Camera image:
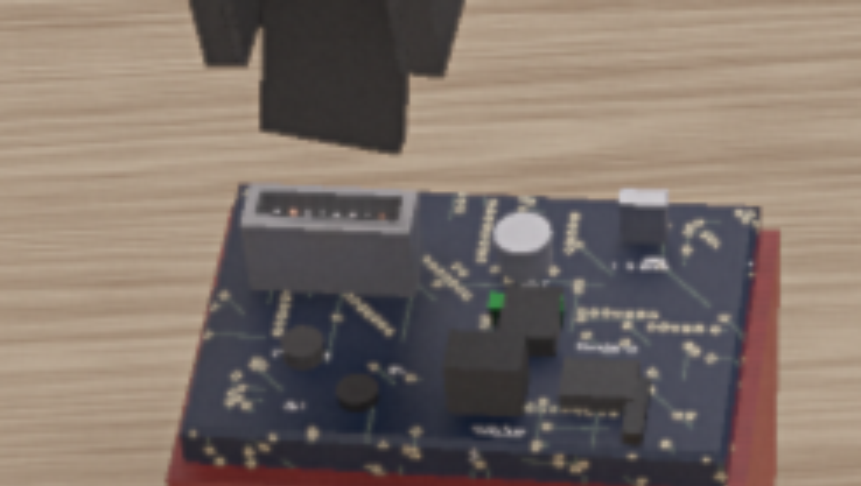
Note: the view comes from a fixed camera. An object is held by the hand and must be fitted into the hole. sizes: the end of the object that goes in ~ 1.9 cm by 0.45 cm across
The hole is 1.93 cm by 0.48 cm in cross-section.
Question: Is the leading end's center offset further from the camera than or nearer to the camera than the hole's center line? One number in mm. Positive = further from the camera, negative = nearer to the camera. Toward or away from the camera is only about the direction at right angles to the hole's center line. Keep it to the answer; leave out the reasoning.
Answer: +3.7

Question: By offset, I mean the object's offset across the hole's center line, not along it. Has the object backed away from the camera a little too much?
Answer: Yes

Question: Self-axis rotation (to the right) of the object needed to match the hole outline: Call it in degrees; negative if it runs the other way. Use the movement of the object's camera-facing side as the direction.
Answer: +4

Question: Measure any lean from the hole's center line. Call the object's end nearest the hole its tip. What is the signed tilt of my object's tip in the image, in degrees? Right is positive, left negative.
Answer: -8°

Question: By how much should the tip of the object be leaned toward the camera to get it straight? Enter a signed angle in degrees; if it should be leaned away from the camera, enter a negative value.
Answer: -5°

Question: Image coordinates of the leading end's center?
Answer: (332, 135)

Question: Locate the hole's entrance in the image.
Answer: (328, 205)

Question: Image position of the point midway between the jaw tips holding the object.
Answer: (340, 16)

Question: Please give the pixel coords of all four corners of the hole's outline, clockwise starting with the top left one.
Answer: (259, 189), (403, 196), (398, 221), (253, 215)

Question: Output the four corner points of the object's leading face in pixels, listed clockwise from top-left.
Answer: (265, 113), (407, 138), (400, 158), (257, 133)

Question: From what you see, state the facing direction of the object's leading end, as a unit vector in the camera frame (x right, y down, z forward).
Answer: [-0.07, 0.68, 0.73]

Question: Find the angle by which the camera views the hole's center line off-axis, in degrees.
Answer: 47°

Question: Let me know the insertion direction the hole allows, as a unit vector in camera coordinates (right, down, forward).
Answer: [0.05, 0.60, 0.80]

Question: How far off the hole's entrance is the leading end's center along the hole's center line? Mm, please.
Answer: 8.6 mm

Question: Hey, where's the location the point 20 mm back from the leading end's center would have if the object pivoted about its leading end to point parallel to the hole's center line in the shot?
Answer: (317, 17)

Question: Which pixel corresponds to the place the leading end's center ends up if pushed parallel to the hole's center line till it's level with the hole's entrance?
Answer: (339, 184)
